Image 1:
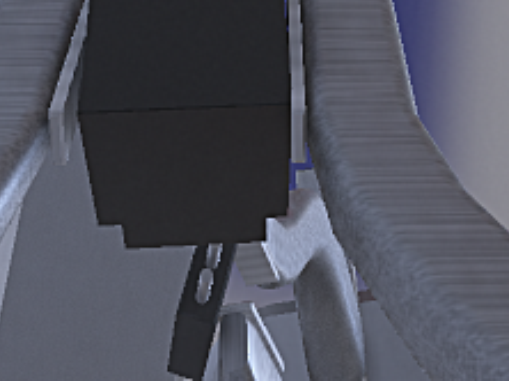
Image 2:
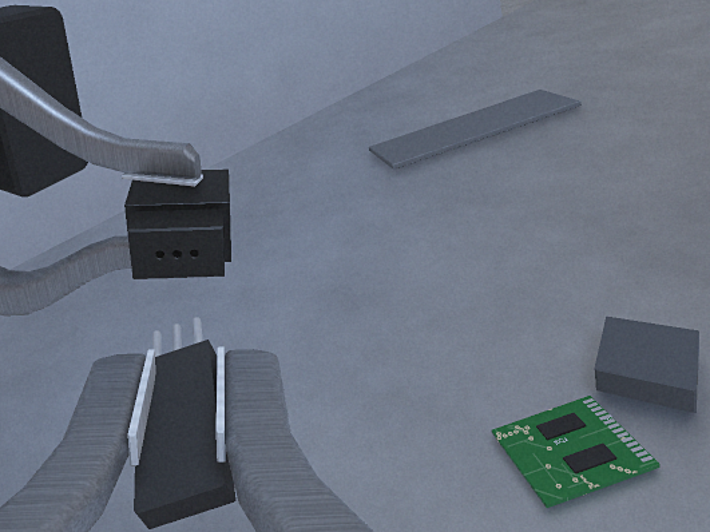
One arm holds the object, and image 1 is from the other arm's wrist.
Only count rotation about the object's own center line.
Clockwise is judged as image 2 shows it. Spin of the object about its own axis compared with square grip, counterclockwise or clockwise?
Counterclockwise
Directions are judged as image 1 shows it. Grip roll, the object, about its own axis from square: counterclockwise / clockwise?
Clockwise
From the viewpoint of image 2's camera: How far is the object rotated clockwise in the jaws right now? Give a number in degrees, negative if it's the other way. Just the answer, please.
-17
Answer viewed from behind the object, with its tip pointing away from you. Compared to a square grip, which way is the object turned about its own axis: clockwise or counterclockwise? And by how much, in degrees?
17° counterclockwise
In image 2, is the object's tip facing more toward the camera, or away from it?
Away
